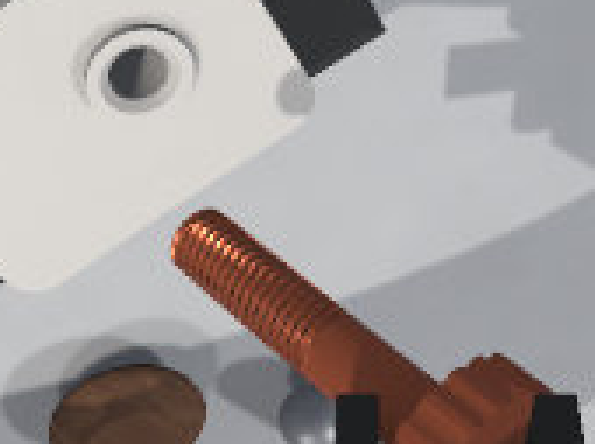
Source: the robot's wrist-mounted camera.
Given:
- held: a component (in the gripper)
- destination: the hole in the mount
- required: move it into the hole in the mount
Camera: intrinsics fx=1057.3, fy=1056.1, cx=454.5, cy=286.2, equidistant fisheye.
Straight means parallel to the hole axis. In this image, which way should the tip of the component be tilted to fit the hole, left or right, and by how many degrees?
Right, 22 degrees
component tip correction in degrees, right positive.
22
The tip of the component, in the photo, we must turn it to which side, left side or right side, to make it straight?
right
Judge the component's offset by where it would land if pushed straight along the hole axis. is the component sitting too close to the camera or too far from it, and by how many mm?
too far from the camera, 2.9 mm
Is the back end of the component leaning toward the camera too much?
No
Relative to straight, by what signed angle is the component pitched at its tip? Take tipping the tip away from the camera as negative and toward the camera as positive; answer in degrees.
+4°
